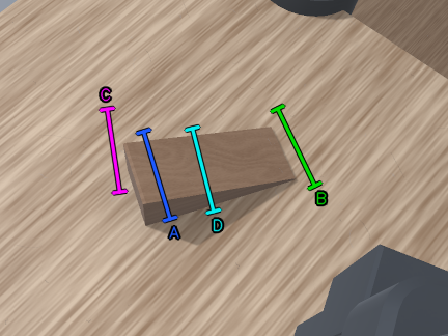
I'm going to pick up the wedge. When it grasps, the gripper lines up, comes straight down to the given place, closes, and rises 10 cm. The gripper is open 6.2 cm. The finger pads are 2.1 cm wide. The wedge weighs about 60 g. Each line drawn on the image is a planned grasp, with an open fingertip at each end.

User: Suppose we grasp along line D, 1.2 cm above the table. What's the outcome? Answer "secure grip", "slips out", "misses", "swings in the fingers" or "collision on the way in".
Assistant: secure grip
